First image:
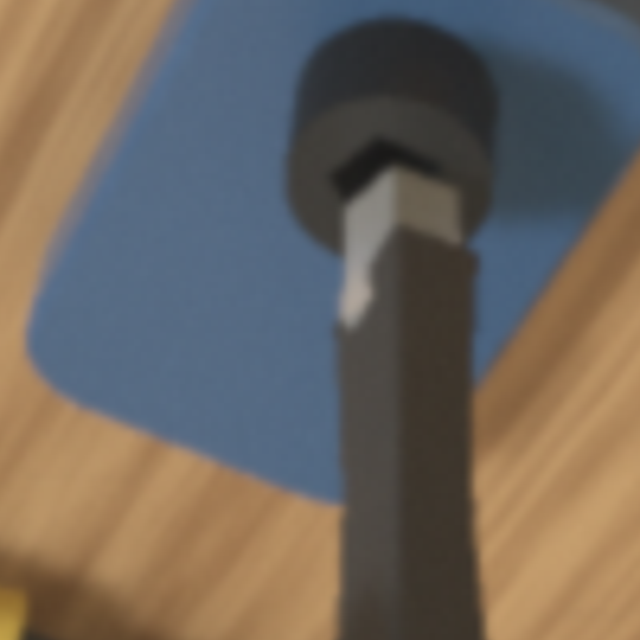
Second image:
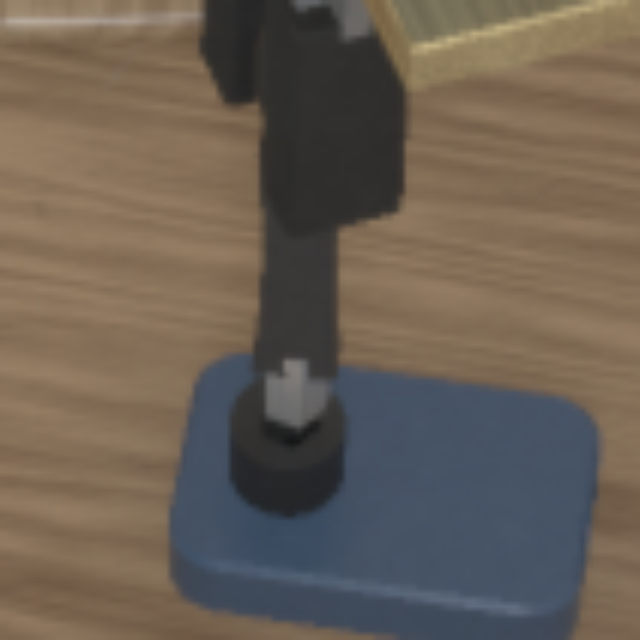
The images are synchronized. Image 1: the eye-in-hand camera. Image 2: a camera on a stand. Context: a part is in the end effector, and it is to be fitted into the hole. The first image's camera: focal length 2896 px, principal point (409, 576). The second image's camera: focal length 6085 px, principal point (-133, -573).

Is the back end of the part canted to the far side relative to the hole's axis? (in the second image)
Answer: Yes
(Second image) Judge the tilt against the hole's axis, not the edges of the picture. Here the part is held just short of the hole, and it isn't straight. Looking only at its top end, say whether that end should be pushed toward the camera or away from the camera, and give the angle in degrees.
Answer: Toward the camera, 4°
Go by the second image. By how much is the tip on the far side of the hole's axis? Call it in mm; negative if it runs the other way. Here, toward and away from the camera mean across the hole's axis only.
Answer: +1
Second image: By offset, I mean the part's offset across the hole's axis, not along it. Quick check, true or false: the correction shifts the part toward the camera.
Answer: True
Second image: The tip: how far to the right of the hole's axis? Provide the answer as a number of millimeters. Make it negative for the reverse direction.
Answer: +1
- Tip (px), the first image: (405, 211)
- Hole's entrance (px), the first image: (388, 185)
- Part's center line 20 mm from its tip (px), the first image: (406, 427)
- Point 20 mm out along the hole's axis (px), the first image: (367, 391)
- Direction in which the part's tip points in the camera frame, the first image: [0.00, -0.71, 0.71]
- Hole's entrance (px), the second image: (287, 421)
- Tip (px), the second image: (294, 404)
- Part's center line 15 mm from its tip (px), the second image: (297, 316)
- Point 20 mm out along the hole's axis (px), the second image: (290, 312)
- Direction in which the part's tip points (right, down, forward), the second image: [0.02, 0.75, 0.66]
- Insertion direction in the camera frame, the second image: [0.03, 0.71, 0.70]
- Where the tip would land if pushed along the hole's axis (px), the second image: (294, 411)
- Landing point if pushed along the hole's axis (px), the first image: (406, 200)
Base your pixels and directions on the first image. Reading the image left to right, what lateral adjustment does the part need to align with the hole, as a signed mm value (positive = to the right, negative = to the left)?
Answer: -1 mm
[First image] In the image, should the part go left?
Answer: Yes
